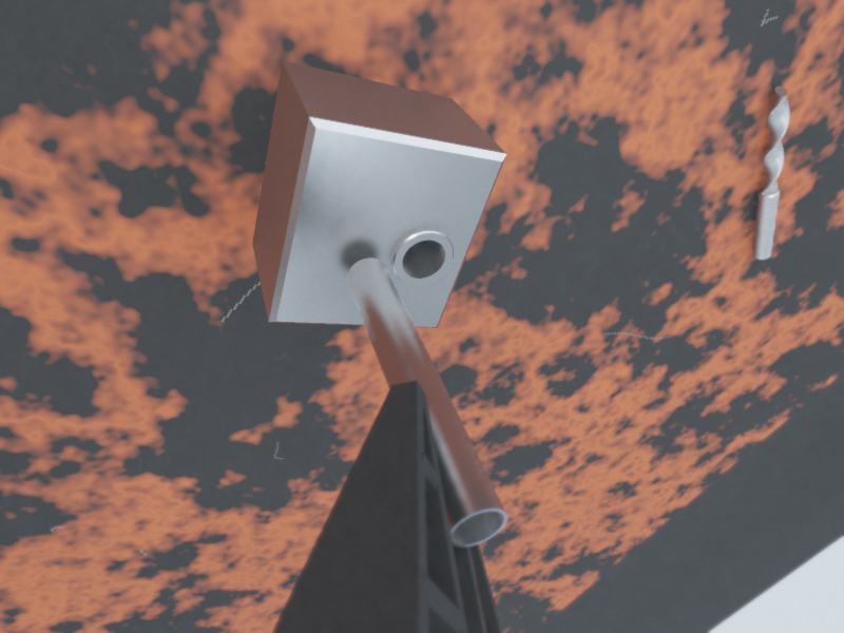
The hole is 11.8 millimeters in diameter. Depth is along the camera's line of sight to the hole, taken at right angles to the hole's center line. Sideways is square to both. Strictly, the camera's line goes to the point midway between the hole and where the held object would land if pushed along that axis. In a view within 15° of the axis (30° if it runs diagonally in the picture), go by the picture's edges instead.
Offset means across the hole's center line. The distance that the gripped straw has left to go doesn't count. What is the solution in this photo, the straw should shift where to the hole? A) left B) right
B
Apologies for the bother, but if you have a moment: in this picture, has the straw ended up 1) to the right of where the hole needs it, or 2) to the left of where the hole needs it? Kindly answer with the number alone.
2
